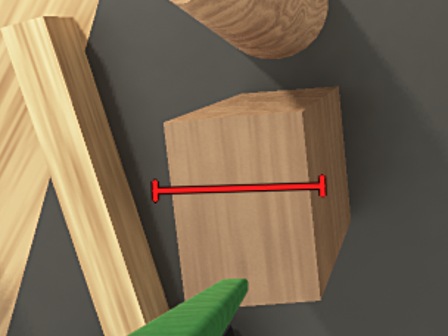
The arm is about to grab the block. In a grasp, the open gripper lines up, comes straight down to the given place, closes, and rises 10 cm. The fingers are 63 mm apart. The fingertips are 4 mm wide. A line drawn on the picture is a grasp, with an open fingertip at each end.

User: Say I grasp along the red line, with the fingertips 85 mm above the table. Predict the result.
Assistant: The fingers miss it, and close on air.
